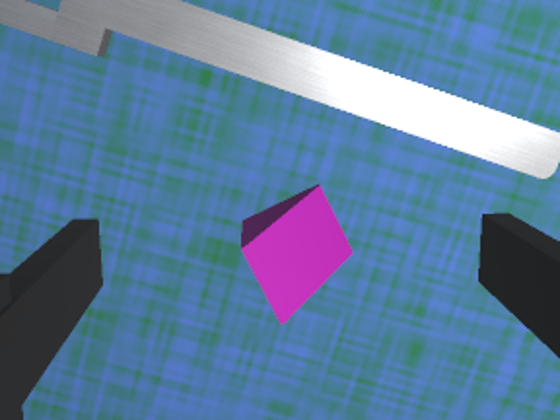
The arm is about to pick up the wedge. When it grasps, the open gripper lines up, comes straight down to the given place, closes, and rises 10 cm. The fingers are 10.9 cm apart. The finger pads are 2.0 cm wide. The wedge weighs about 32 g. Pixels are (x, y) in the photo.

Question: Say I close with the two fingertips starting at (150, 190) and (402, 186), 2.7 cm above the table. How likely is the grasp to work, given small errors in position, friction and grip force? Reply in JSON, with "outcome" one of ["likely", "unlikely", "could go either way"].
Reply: {"outcome": "unlikely"}
